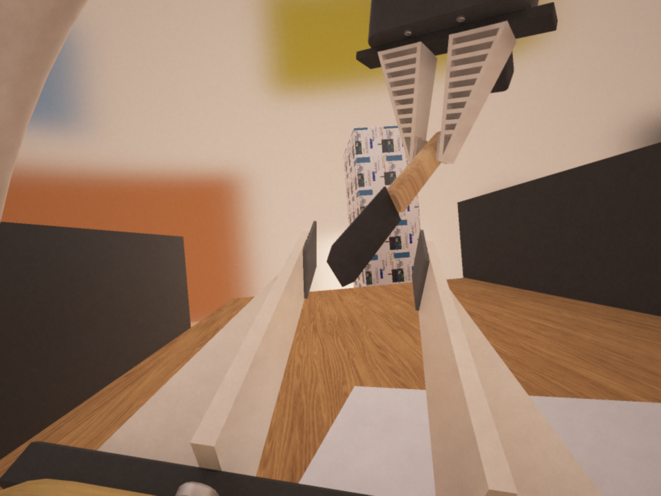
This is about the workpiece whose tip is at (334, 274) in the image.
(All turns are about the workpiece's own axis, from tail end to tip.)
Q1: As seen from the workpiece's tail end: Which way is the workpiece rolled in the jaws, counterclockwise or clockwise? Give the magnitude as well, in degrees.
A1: Clockwise, 14 degrees

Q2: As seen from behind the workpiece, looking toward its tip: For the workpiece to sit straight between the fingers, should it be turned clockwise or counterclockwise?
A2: Counterclockwise

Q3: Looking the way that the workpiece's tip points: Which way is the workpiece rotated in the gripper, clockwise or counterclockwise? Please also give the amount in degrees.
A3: Clockwise, 14 degrees
